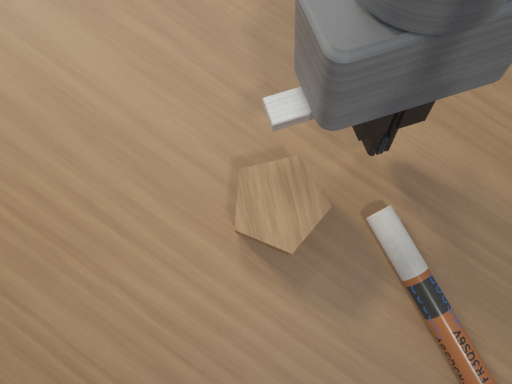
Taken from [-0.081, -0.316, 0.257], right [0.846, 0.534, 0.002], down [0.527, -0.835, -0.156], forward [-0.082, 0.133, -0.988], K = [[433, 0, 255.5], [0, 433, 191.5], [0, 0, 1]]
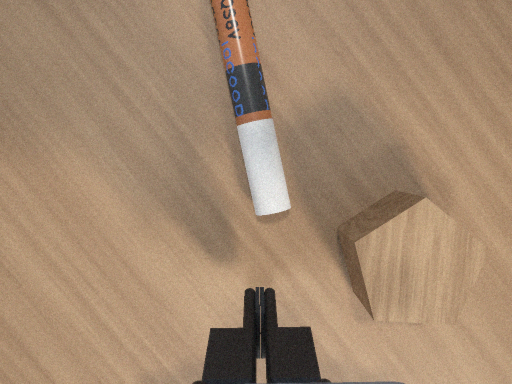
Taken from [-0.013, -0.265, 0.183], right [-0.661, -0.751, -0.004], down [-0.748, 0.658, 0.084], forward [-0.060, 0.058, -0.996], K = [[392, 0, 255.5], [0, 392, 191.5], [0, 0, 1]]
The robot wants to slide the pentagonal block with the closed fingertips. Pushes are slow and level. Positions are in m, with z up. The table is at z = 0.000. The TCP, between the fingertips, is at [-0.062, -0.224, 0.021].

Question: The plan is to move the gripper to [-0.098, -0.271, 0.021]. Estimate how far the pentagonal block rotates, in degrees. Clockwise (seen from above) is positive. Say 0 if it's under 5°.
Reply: -27

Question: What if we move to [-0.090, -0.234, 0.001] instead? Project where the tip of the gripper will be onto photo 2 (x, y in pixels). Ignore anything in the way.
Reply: [314, 322]
